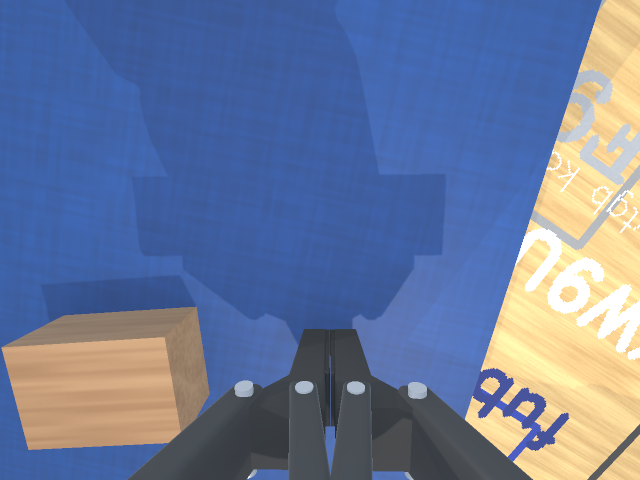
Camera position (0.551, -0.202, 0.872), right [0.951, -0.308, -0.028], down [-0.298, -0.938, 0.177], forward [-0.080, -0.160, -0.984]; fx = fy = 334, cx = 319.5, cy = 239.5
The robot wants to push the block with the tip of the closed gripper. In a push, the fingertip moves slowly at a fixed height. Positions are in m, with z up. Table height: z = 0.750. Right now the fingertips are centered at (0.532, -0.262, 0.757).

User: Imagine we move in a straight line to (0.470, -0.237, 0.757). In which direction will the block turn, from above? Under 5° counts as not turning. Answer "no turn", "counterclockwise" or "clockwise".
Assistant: counterclockwise

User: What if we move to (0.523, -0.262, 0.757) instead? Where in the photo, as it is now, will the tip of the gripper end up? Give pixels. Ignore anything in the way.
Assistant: (305, 358)
